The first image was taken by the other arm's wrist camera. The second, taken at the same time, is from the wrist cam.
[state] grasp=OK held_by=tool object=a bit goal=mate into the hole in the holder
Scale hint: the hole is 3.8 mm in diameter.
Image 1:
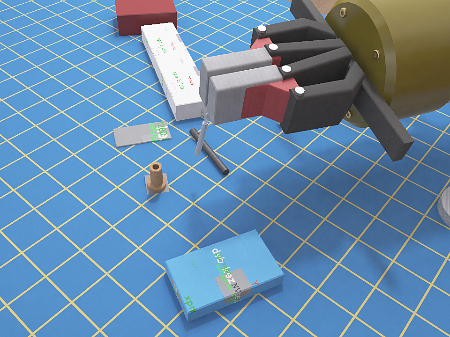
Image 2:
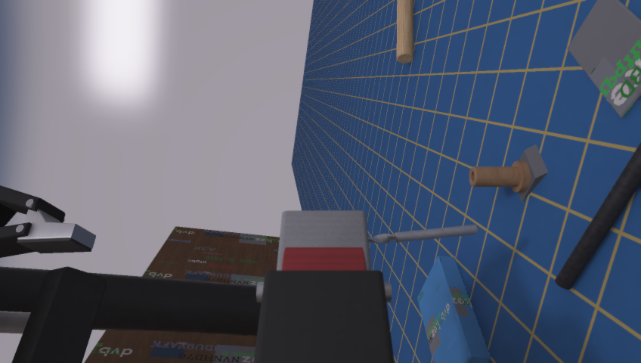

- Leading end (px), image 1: (197, 154)
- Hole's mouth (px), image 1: (155, 166)
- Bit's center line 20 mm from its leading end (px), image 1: (203, 131)
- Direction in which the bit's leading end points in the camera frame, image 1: [-0.21, 0.61, 0.76]
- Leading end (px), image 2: (475, 229)
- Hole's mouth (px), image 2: (472, 176)
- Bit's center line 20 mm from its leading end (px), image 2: (416, 235)
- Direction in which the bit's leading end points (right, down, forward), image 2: [0.99, -0.09, 0.12]
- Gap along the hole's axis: 4 mm
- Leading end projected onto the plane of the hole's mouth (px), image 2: (489, 229)
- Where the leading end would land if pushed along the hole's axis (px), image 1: (196, 159)
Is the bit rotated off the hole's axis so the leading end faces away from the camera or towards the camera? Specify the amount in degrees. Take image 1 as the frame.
3° towards
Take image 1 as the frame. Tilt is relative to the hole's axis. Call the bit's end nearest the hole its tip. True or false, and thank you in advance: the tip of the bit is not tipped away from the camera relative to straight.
True
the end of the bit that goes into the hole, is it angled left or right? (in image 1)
left
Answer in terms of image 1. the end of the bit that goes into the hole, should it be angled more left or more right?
right
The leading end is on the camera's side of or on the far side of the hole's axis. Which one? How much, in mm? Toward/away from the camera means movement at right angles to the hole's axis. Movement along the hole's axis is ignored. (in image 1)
5 mm to the far side
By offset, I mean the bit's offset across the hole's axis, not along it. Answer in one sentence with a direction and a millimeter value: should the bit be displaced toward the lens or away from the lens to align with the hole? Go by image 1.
It should be displaced 5 mm toward the lens.
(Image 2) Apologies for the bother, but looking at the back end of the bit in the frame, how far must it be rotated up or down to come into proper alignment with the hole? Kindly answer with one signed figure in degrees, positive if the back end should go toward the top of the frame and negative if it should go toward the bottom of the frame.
+5°
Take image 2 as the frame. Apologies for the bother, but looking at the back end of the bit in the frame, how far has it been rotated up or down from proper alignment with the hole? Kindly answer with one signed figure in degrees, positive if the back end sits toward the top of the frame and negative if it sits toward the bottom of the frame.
-5°
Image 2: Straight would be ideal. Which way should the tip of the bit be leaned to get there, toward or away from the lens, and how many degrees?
Toward the lens, 7°
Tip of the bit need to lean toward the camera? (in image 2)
Yes
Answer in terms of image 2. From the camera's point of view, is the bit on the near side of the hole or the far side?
The near side.
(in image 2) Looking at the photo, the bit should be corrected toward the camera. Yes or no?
No
